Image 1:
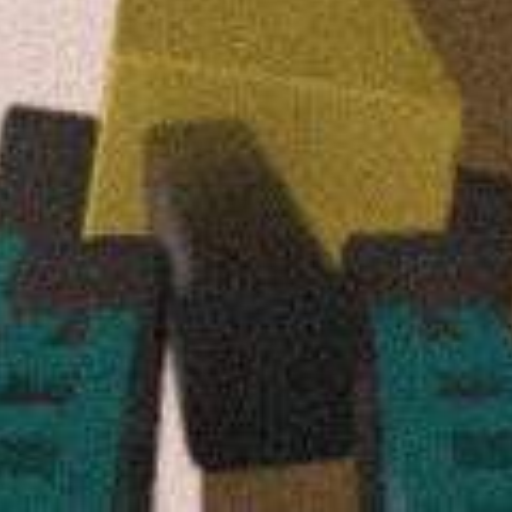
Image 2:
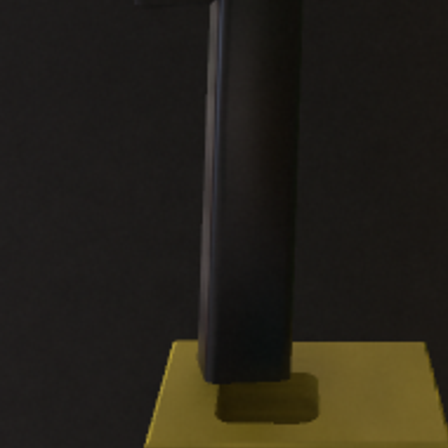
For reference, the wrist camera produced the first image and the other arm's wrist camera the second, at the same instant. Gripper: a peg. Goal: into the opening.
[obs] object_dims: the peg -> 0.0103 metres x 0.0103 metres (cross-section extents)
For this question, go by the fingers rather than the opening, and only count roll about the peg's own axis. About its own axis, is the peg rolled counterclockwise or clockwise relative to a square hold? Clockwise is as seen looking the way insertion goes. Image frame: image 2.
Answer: Counterclockwise
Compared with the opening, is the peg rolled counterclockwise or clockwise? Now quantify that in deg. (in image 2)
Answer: Counterclockwise, 12°
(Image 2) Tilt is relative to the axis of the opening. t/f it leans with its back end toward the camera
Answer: false
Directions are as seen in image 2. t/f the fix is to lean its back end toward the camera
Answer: true
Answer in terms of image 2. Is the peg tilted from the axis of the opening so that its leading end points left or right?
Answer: Left
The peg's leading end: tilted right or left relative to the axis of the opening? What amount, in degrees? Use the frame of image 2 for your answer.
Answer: Left, 2°
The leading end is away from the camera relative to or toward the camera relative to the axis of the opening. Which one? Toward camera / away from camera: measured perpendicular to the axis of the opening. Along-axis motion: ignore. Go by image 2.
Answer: Away
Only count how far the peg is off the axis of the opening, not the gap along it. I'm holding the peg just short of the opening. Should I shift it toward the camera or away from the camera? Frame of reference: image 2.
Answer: I should shift it toward the camera.
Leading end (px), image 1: [200, 181]
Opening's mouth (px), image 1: [226, 237]
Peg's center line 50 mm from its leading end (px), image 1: [250, 317]
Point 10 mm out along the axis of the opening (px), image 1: [230, 278]
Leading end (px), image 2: [243, 367]
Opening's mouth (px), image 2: [268, 396]
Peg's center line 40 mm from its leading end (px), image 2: [254, 36]
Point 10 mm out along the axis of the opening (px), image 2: [268, 313]
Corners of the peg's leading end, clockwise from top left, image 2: [195, 355], [277, 351], [293, 380], [205, 384]
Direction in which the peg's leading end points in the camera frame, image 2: [-0.03, 1.00, -0.04]
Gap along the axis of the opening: 1.0 mm
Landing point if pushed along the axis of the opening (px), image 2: [243, 375]
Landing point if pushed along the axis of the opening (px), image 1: [200, 177]
